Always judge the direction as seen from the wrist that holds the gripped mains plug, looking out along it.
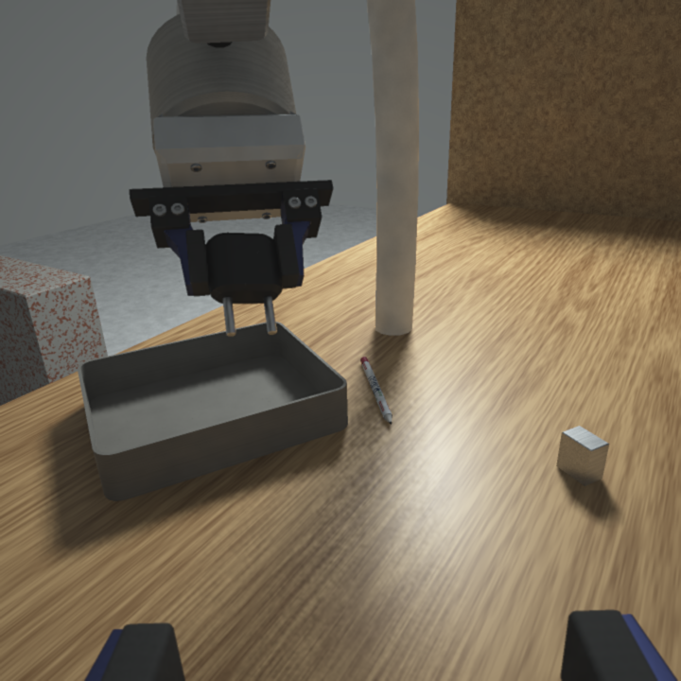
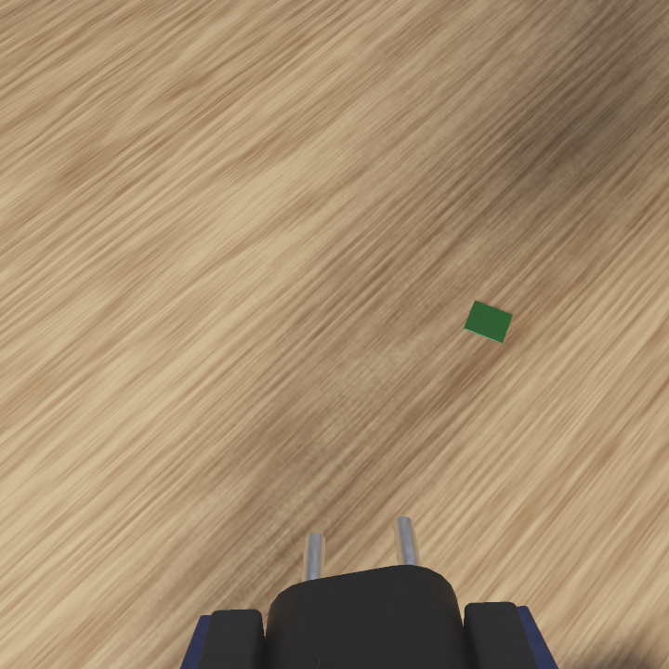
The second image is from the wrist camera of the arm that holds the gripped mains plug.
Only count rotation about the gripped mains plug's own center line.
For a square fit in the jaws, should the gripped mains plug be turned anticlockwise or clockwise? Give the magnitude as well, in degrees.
Clockwise, 10.6°
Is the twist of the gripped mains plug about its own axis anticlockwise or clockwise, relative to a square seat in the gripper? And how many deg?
Anticlockwise, 10.6°
